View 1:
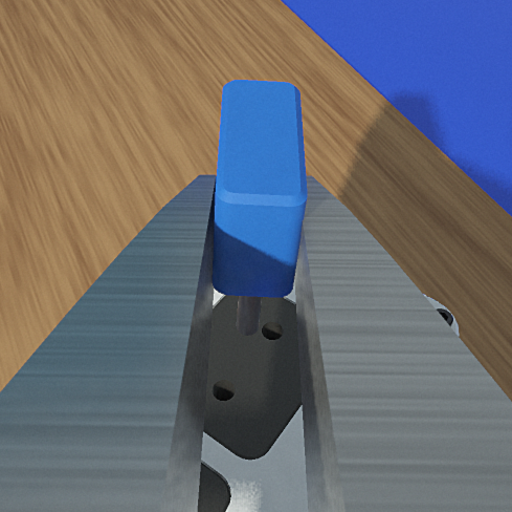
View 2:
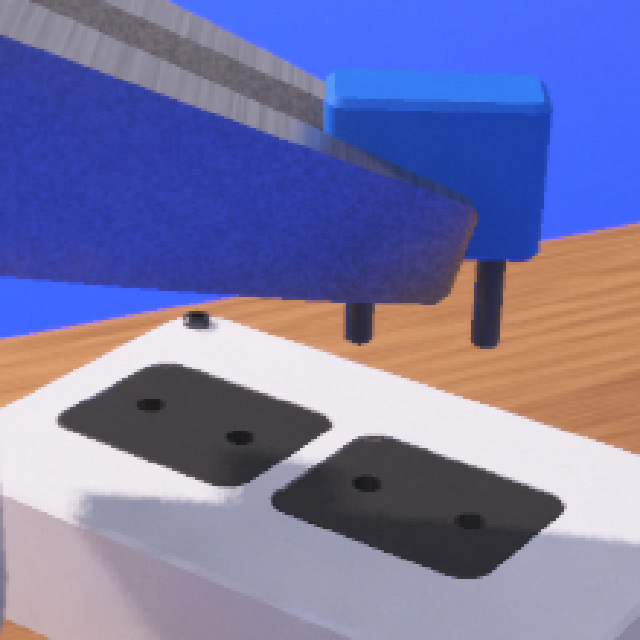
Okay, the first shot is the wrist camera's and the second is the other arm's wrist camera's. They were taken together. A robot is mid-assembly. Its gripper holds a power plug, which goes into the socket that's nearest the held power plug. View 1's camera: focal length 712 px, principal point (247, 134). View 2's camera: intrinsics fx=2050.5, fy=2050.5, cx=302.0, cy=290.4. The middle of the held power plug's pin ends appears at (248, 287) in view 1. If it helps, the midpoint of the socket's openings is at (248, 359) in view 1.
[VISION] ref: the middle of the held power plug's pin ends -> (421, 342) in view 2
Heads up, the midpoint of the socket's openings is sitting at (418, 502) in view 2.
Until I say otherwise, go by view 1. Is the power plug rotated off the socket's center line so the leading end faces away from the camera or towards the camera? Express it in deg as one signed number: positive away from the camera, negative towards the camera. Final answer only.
-0.2
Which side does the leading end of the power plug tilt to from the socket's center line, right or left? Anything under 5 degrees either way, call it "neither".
neither
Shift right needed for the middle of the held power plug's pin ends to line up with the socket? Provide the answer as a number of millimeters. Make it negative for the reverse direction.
+0.6
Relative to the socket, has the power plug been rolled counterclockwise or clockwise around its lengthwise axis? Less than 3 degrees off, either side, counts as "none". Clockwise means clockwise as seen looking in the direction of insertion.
Counterclockwise
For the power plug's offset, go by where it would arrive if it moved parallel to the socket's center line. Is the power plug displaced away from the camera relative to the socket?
No
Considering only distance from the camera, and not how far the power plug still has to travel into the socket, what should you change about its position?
Move it farther from the camera
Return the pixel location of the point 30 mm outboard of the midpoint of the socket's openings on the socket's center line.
(251, 275)
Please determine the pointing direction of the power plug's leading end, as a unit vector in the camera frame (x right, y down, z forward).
[-0.06, 0.77, 0.64]
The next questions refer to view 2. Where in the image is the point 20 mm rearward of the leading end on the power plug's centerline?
(429, 220)
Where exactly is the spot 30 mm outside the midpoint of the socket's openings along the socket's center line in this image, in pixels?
(428, 327)
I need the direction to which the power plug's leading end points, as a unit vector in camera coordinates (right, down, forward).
[-0.03, 0.90, 0.44]
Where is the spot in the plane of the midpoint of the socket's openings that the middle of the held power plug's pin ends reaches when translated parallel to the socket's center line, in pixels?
(412, 500)
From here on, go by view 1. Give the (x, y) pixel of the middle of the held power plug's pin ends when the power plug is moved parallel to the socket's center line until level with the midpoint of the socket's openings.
(246, 362)
